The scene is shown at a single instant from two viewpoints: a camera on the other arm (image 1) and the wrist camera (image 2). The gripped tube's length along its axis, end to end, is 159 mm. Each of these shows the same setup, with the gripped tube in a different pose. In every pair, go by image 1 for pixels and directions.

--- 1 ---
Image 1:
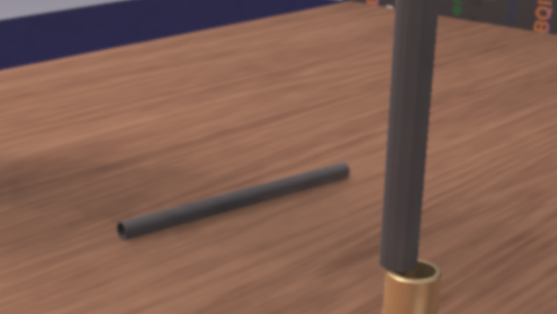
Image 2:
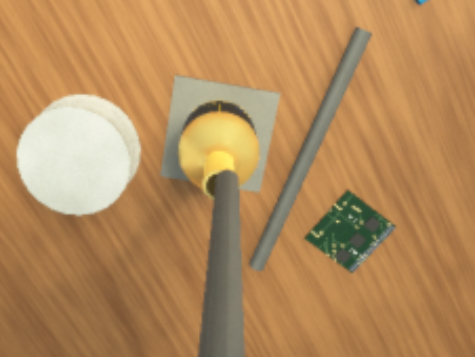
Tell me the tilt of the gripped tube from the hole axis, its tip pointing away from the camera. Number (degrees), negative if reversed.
2

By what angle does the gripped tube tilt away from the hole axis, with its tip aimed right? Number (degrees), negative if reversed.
0

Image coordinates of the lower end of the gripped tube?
(398, 263)

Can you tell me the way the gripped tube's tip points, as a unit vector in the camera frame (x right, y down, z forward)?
[0.01, 0.89, 0.46]

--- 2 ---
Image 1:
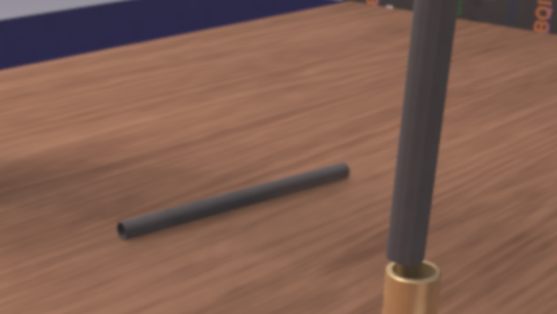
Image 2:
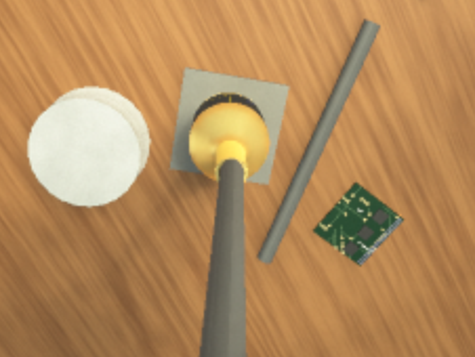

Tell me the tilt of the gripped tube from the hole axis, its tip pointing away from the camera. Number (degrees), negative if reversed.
1

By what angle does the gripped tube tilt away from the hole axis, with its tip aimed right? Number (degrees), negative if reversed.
-2

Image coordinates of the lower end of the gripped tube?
(405, 256)

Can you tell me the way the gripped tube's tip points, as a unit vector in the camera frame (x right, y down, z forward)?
[-0.04, 0.89, 0.46]

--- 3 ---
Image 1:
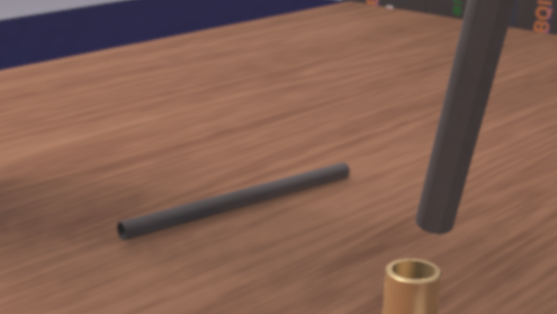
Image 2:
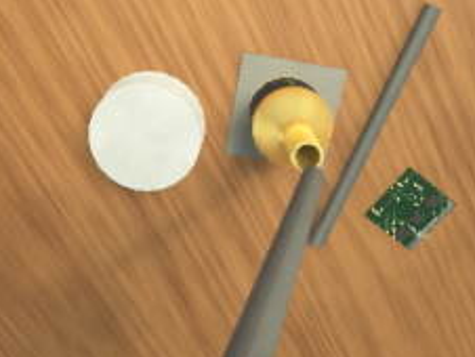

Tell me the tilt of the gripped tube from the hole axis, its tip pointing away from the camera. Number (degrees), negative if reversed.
14

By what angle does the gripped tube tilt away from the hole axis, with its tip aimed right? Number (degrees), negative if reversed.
-7

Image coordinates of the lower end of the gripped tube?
(434, 222)

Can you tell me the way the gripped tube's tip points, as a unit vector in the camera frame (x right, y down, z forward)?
[-0.08, 0.75, 0.65]

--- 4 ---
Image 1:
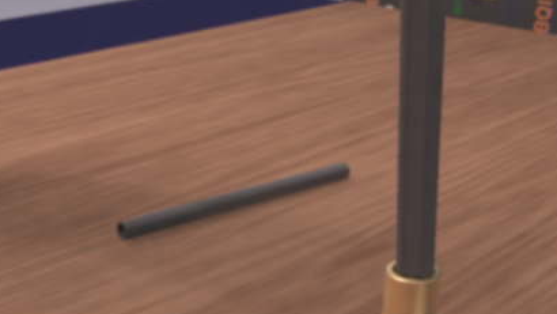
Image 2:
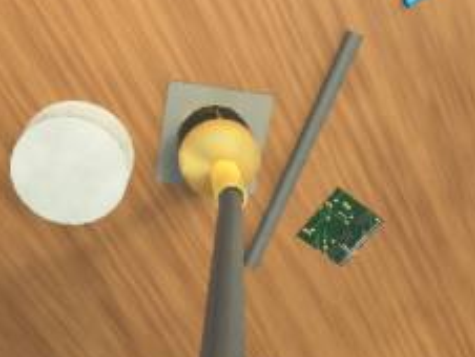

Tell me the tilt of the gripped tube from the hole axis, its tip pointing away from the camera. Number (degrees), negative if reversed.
10

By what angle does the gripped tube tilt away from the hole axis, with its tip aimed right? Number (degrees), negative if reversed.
3

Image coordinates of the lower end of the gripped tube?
(415, 264)

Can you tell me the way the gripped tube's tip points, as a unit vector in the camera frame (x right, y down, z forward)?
[0.07, 0.81, 0.58]

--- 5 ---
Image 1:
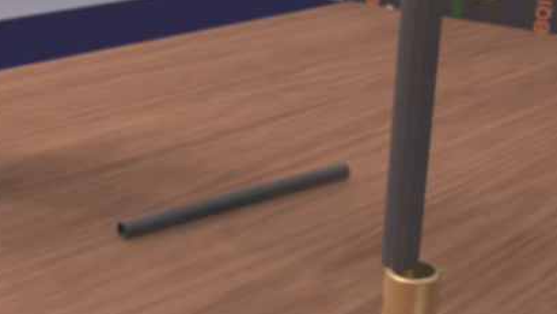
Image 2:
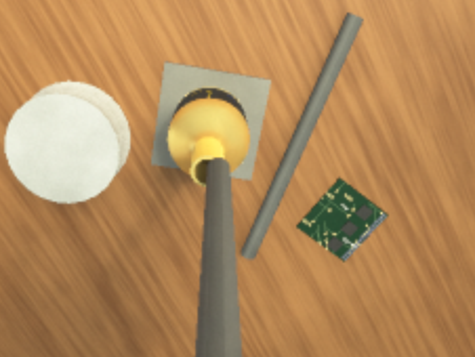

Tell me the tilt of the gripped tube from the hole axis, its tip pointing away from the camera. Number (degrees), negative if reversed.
0

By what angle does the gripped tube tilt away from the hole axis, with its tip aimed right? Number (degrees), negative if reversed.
0

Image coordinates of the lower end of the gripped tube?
(399, 262)

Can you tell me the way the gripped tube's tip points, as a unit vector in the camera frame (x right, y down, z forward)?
[-0.01, 0.90, 0.44]
